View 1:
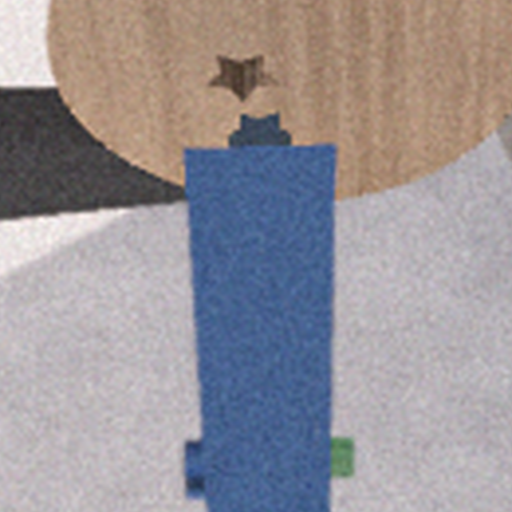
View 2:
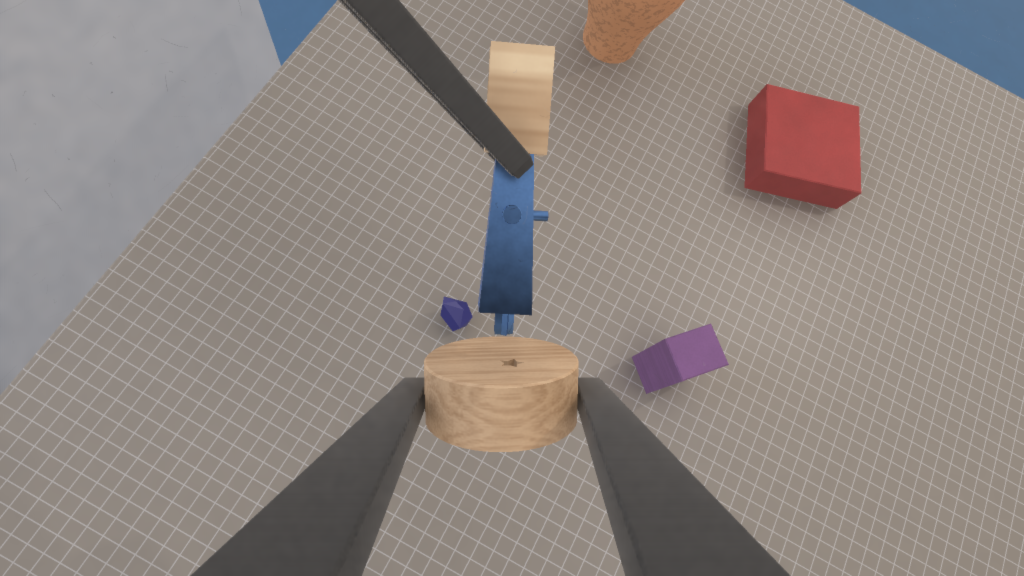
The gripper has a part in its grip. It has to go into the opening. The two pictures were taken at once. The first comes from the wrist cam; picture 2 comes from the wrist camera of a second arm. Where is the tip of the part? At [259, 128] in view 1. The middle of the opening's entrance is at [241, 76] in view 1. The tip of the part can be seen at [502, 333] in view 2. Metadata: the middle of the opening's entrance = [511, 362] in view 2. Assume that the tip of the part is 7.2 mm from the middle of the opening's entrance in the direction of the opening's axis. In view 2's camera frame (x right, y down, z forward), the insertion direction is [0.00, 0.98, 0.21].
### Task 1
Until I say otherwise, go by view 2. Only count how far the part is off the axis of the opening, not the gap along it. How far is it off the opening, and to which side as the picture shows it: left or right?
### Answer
2.2 mm to the left
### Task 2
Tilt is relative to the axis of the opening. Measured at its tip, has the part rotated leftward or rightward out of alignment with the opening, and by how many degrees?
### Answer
Leftward, 4°
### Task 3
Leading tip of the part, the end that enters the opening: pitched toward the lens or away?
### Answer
Toward the lens
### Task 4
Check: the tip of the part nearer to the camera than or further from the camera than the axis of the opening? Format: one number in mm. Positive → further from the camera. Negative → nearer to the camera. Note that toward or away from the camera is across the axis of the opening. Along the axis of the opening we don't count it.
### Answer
1.4
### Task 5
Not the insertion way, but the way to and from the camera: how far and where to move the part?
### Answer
1.4 mm closer to the camera
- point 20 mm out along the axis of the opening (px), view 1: [238, 276]
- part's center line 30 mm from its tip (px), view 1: [267, 469]
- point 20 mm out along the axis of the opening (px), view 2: [511, 284]
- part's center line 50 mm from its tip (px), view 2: [516, 126]
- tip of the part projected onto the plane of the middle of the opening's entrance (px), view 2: [502, 361]
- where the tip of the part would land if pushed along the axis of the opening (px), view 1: [260, 58]
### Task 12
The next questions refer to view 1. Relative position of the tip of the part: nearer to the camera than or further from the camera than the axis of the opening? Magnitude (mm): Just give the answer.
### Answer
nearer, 2.2 mm
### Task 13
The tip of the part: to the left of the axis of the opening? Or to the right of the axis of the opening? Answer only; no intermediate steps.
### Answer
right
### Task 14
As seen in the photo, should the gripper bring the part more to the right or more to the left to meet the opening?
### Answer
It should bring it more to the left.
